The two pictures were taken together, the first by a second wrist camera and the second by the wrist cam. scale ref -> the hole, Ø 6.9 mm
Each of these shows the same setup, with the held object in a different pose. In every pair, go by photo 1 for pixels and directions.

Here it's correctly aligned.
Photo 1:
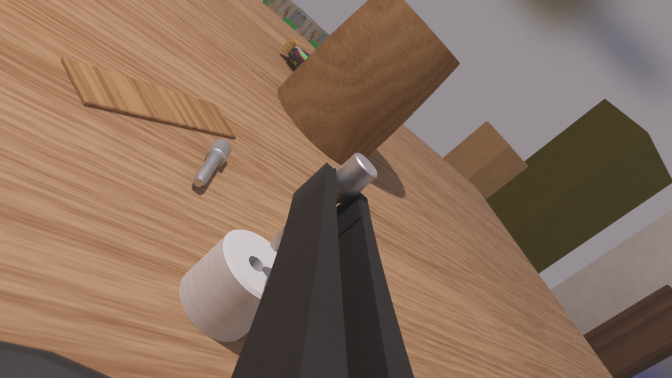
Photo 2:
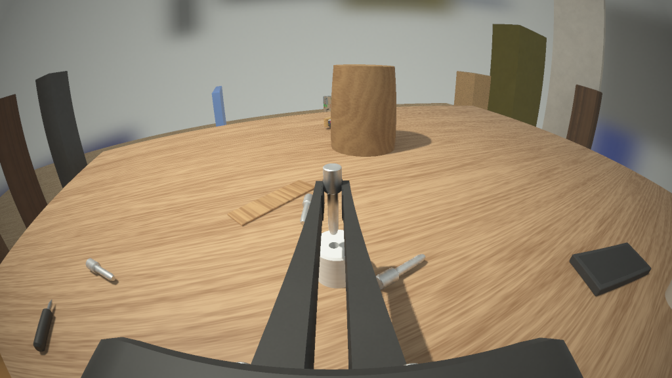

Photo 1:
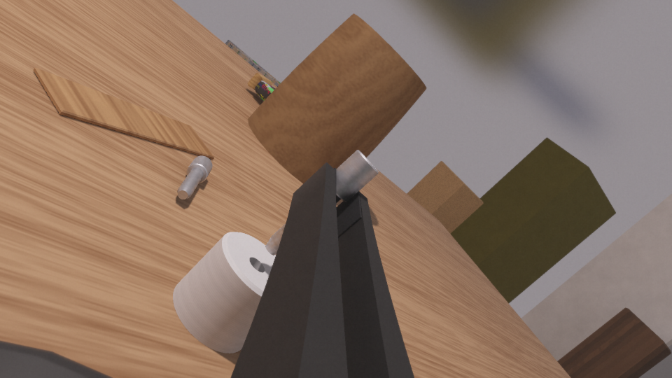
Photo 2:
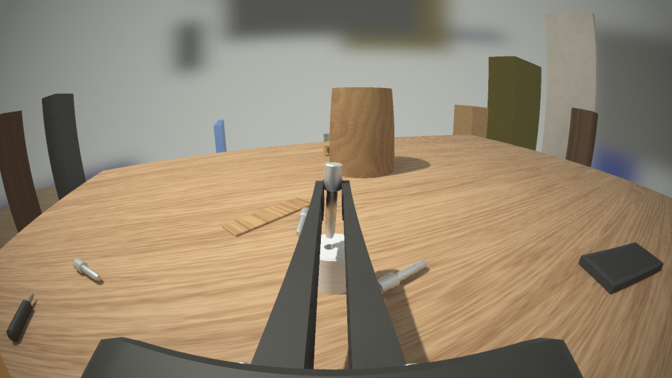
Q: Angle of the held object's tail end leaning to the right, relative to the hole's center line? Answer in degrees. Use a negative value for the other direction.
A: 3
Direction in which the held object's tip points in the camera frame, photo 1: [-0.74, 0.67, 0.11]
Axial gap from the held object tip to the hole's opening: 6 mm

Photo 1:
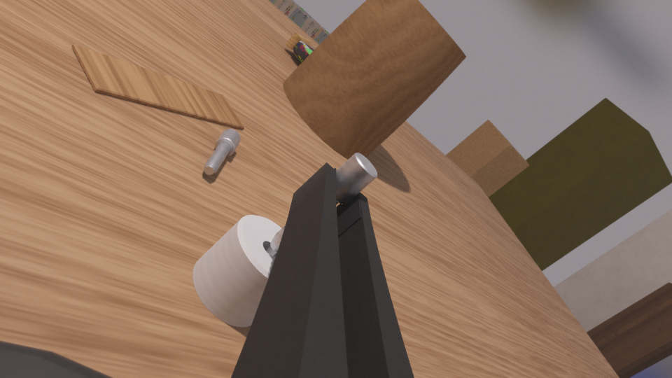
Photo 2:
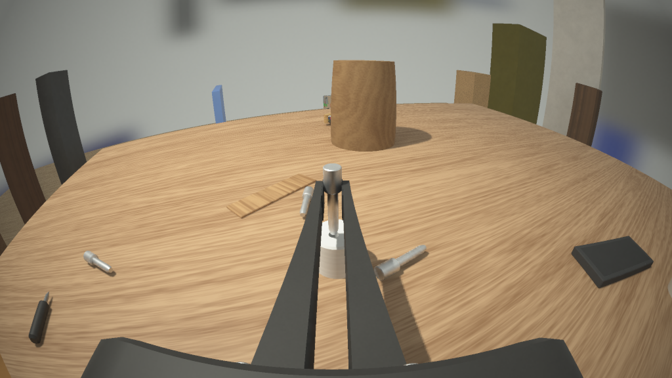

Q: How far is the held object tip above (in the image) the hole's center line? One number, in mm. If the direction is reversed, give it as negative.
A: -1

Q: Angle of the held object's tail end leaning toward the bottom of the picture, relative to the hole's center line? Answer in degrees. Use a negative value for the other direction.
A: 0
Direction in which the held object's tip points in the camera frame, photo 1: [-0.70, 0.63, 0.33]
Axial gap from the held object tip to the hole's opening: 3 mm

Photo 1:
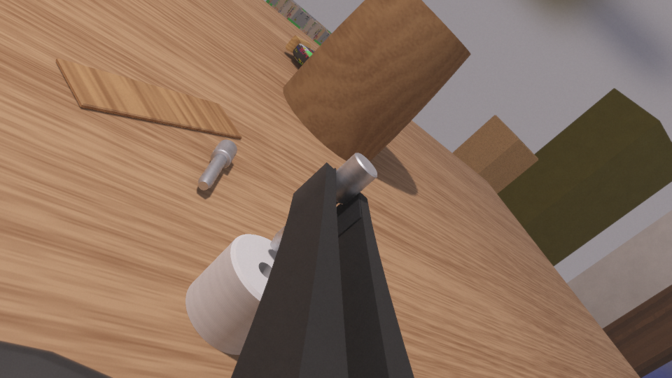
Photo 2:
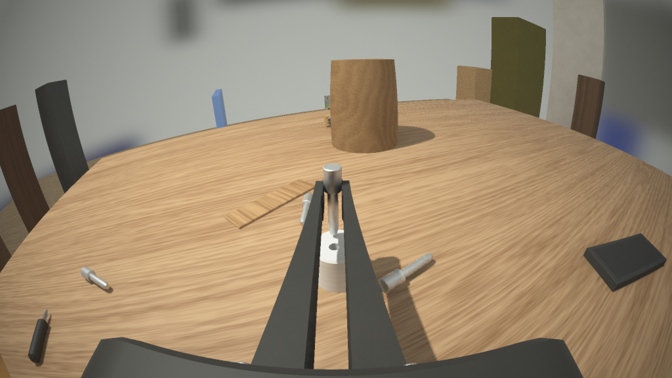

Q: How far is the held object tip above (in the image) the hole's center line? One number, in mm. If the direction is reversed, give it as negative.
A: 4

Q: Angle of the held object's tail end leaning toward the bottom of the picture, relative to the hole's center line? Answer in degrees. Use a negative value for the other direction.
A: 2
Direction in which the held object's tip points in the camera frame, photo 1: [-0.70, 0.63, 0.33]
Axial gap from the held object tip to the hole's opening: 3 mm
